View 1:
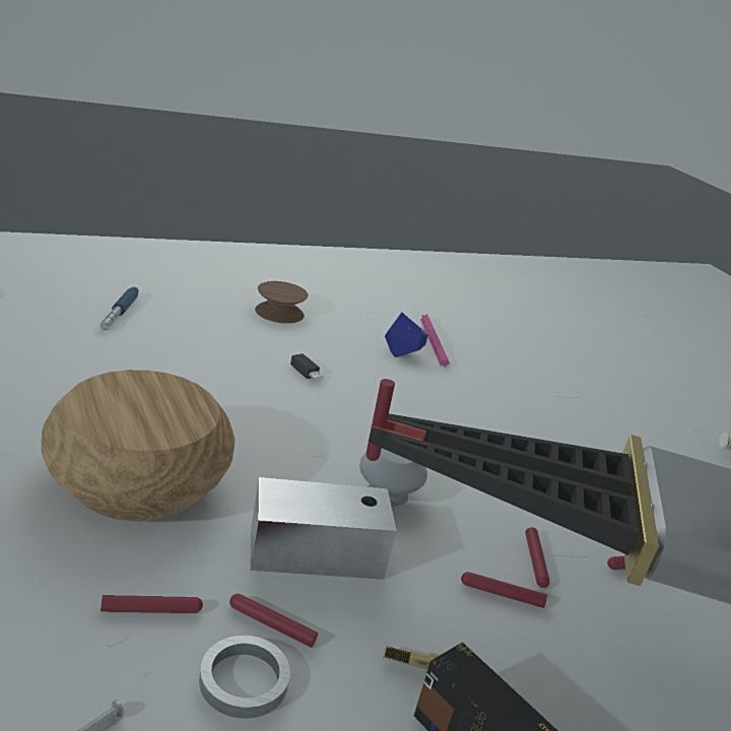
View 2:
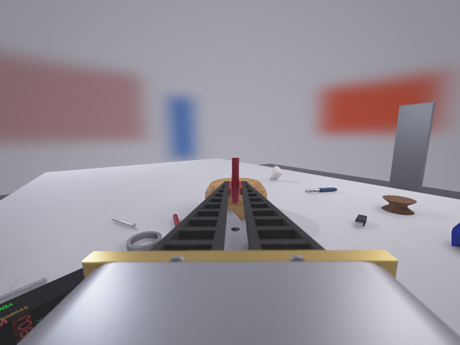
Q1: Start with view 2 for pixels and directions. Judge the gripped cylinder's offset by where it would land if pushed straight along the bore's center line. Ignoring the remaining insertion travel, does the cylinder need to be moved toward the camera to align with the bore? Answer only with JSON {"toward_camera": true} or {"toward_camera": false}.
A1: {"toward_camera": true}

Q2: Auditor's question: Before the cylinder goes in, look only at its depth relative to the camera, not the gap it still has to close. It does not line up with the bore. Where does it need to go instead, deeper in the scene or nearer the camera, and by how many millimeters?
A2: Nearer the camera, 3.5 mm

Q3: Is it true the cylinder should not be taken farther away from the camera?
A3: Yes
